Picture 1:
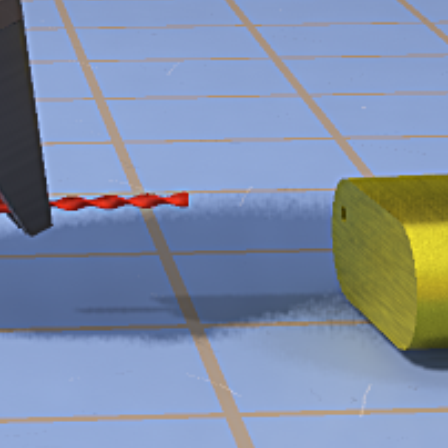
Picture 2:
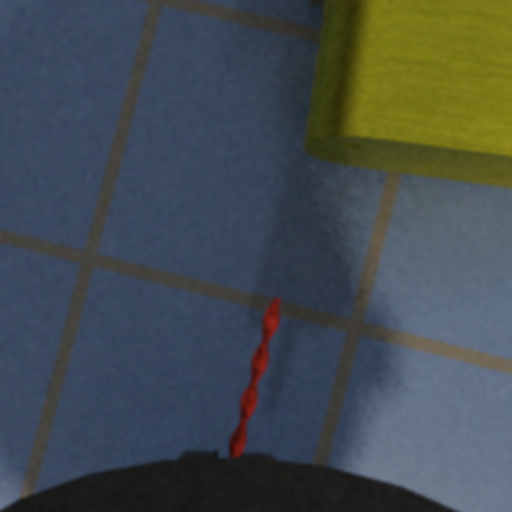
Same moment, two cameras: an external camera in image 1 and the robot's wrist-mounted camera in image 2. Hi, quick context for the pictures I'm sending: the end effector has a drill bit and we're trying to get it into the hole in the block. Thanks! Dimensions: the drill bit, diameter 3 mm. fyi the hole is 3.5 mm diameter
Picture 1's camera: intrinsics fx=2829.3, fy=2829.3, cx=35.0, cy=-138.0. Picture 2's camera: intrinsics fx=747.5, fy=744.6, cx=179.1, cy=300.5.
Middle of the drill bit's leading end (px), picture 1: [188, 199]
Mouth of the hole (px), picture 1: [343, 213]
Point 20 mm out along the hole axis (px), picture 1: [246, 218]
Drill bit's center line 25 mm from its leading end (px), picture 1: [65, 203]
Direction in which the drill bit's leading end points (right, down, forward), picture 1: [1.00, -0.03, 0.04]
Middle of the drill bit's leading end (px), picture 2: [277, 298]
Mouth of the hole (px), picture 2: [355, 146]
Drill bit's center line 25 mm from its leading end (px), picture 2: [240, 431]
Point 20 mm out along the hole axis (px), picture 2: [339, 253]
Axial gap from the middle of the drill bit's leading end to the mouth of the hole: 29.8 mm
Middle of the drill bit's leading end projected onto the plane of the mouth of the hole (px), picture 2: [300, 136]
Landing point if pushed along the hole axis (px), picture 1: [330, 193]
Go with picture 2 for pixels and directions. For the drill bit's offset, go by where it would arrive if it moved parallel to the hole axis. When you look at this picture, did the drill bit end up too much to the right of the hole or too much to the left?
left
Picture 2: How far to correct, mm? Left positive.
-9.9 mm
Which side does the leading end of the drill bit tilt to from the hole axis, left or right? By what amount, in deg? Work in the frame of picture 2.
Right, 7°
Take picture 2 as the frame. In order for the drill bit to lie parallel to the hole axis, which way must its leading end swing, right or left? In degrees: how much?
Left, 7°
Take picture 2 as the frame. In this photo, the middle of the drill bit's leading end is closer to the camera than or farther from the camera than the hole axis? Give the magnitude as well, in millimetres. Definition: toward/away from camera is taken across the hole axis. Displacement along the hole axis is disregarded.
Closer, 3.0 mm
